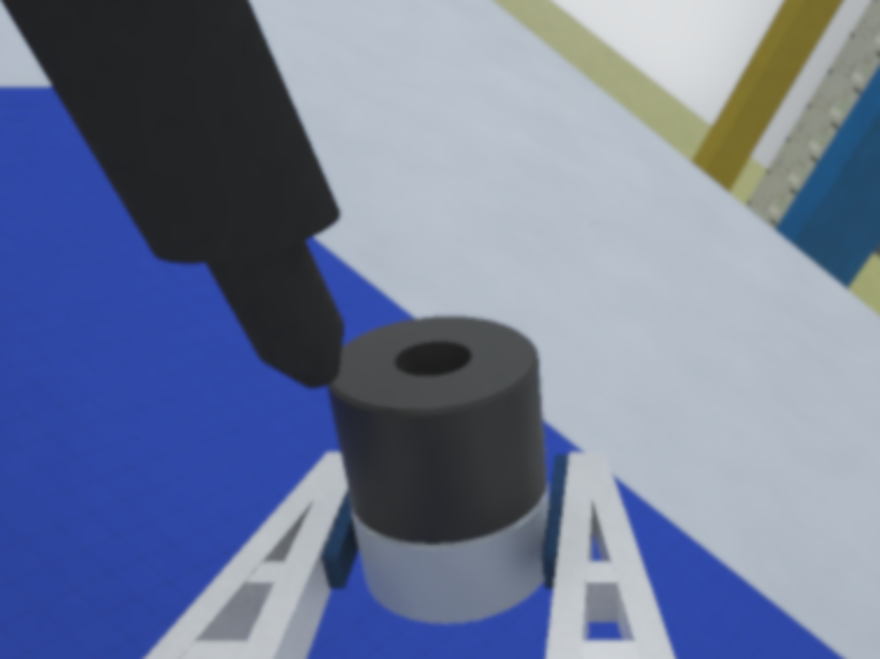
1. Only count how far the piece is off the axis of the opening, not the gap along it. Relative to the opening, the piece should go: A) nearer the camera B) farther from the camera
B
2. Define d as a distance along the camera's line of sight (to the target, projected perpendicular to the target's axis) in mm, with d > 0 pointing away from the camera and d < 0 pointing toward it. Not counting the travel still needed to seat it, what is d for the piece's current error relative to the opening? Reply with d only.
-10.3
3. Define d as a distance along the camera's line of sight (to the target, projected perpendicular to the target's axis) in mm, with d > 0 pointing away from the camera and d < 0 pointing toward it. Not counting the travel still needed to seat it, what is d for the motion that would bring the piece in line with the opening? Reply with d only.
10.3
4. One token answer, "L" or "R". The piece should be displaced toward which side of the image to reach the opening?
R
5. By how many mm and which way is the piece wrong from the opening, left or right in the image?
9.2 mm left
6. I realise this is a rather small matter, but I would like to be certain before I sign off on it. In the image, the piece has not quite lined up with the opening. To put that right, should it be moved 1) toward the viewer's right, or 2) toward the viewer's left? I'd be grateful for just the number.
1
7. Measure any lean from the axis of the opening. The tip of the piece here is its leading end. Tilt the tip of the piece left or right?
Left
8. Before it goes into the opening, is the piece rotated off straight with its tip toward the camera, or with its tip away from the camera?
It's rotated with its tip away from the camera.
